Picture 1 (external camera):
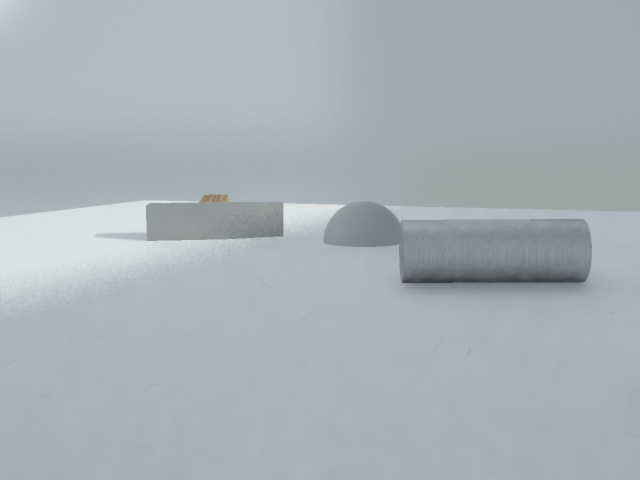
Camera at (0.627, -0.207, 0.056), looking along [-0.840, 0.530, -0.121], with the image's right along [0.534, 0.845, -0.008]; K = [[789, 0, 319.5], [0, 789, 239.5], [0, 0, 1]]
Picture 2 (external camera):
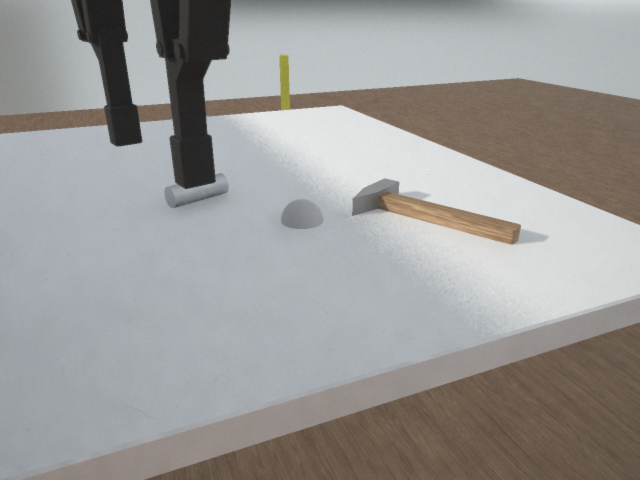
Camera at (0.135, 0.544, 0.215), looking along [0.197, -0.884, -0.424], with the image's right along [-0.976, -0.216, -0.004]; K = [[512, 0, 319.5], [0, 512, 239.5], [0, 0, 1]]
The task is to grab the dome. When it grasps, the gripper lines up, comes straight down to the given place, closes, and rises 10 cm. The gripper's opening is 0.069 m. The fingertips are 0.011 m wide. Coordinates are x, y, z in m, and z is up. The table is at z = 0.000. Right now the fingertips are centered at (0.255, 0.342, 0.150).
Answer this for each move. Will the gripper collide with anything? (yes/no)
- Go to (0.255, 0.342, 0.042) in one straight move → no
